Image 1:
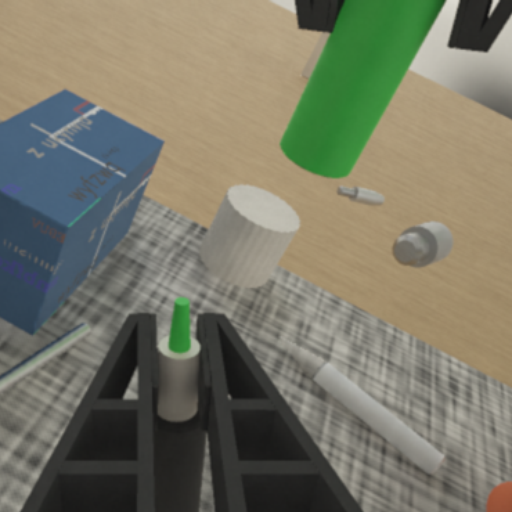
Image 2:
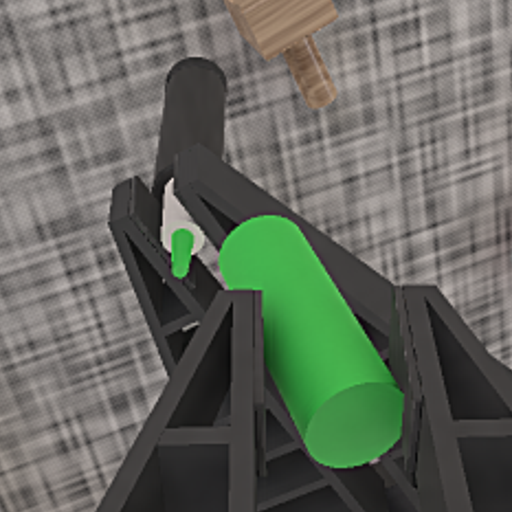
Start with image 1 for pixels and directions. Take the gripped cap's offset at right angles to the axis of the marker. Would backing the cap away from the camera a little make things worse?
Yes

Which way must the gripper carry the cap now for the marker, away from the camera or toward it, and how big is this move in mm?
Toward the camera, 13 mm.

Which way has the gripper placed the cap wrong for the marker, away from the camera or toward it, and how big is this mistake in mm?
Away from the camera, 13 mm.

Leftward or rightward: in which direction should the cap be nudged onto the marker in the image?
Leftward

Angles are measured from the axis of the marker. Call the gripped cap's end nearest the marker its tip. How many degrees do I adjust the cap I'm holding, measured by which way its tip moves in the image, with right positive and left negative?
16°

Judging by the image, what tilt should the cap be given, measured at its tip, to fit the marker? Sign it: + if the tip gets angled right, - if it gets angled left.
16°

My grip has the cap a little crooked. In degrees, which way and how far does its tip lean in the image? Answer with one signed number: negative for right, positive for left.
16°

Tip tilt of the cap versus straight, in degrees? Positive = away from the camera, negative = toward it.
+4°

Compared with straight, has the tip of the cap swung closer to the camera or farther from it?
farther
